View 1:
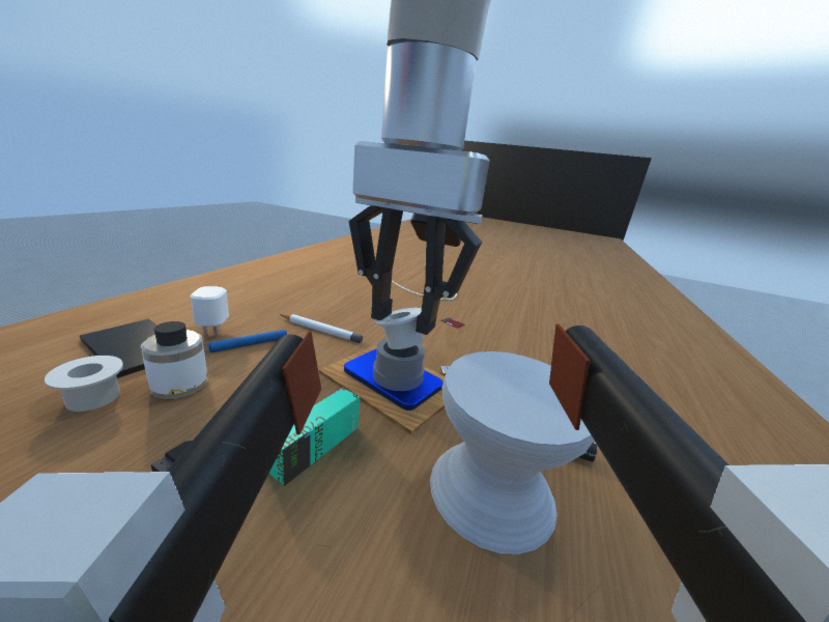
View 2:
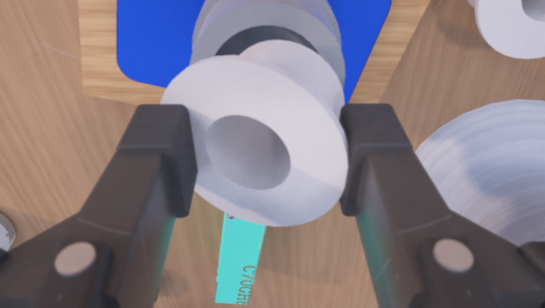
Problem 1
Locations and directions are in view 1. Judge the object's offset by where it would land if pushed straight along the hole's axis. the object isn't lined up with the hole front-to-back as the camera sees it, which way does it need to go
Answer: back, away from the camera
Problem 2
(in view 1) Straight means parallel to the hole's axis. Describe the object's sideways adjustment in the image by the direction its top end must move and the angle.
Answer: Right, 19°
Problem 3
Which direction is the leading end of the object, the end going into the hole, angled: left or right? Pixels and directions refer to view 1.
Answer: right
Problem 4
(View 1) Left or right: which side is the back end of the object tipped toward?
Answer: Left
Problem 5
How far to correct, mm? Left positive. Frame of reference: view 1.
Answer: 3.7 mm
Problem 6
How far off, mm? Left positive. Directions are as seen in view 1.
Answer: -3.7 mm
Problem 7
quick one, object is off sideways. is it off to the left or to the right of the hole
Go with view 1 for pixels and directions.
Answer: to the right
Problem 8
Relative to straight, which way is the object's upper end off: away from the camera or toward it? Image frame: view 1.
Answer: Its upper end is off away from the camera.
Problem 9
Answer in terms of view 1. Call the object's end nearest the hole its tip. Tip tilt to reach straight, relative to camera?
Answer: 9° away from the camera.
